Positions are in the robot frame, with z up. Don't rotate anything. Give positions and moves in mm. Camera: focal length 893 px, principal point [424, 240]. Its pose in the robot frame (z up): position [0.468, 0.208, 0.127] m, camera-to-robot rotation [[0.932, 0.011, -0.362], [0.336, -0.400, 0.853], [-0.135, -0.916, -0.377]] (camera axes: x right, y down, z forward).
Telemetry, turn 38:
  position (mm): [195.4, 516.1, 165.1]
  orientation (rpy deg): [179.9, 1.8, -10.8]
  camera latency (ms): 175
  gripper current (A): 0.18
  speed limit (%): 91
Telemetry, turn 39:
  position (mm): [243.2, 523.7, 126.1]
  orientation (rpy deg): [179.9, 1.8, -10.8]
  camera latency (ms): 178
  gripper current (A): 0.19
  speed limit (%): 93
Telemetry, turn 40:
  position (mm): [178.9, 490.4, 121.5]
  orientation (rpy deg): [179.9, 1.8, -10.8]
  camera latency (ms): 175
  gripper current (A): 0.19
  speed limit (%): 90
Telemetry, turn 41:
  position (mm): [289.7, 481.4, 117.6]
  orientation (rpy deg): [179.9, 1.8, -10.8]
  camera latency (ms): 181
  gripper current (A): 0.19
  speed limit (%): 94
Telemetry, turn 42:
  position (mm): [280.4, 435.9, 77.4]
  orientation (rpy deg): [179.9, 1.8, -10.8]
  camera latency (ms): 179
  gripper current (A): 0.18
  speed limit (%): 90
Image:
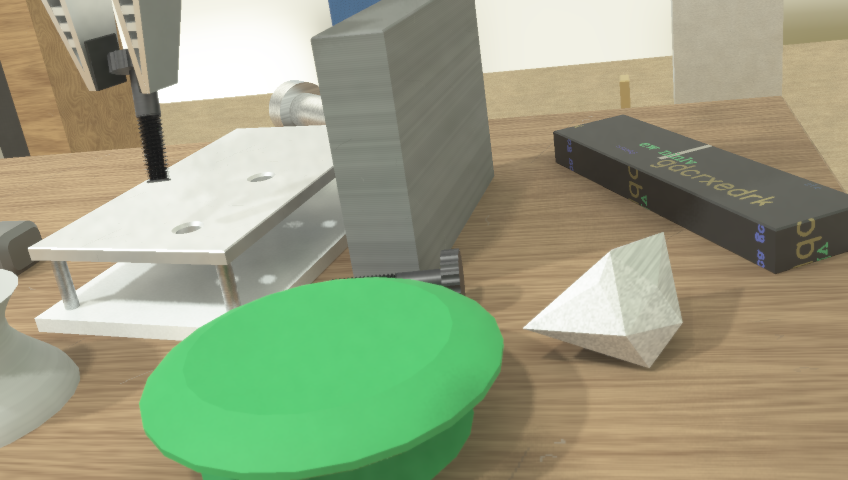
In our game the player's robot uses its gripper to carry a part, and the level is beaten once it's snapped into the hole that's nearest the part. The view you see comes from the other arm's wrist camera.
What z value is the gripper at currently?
77.4 mm

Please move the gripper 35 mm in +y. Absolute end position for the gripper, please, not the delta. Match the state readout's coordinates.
[280.4, 470.9, 77.4]

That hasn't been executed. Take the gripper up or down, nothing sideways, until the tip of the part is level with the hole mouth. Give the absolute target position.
[280.4, 435.9, 59.7]

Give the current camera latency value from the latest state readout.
179 ms
